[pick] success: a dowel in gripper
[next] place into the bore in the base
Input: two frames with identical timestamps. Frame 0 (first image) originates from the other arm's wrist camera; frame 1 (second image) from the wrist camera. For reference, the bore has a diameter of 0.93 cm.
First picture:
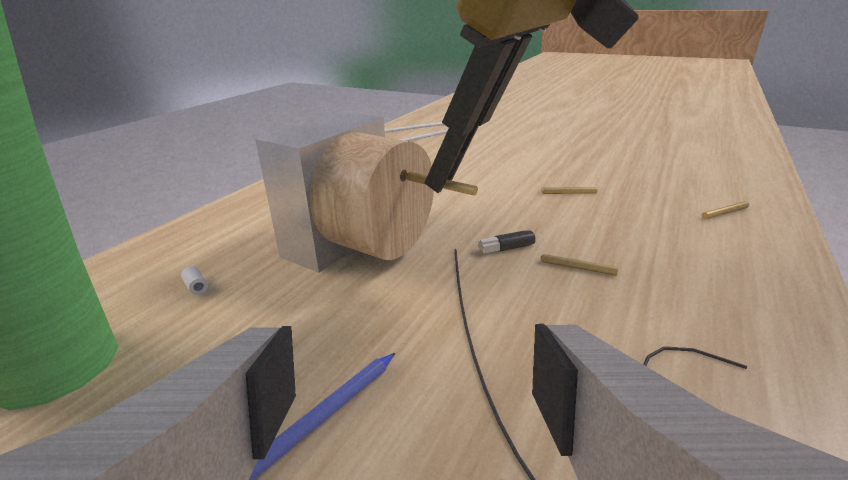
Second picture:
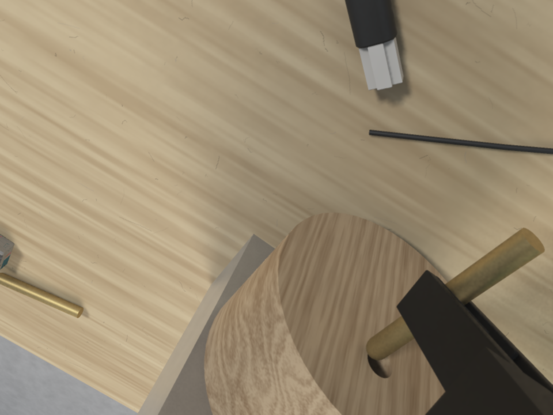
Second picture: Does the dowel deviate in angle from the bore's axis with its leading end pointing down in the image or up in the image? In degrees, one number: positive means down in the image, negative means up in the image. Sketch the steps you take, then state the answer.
Leading end at (370, 353)
50 mm back along its center line: (503, 260)
If it were straight, that would be at (503, 260)
The difference has a component of 0.0 px up in the image
At about 4.48 px/mm, that's 0.0 / 4.48 = 0.0 mm
Its back end leans asin(0.0 / 50) = 0° that way
Final answer: 0

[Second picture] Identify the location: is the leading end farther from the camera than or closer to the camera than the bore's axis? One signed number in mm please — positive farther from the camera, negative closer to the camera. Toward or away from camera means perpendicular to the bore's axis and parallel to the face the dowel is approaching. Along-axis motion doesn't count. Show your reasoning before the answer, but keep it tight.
The second picture: leading end at (370, 353), bore at (379, 363)
The first picture: leading end at (406, 175), bore at (403, 175)
Let g be the gap along the axis, d the offset away from the second picture's camera, and s the offset downward in the second picture
s ≈ -3.8 mm
In the second picture it looks -0.6 mm out along the axis: 0.78 g + 0.63 d + 0.01 s = -0.6
In the first picture it looks -0.6 mm across the axis (down is positive): 0.99 d - 0.14 s = -0.6
Solving: g = 0.2 mm, d = -1.1 mm
Final answer: -1.1

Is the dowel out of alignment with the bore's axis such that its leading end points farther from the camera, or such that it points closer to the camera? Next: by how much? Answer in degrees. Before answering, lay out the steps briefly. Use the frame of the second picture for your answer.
If it were straight, the dowel would be seen about 51° from end-on
It's seen about 51° from end-on
Its back end leans 51 - 51 = 0°
Final answer: 0 degrees
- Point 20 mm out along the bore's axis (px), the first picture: (426, 180)
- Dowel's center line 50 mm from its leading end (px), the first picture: (464, 188)
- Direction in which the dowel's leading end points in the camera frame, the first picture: [-0.83, -0.25, 0.49]
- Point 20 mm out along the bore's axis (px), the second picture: (426, 331)
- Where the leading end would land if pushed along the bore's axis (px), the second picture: (370, 353)
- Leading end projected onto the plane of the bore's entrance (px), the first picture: (406, 175)

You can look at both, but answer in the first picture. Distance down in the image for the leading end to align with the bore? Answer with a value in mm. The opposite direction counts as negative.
0.6
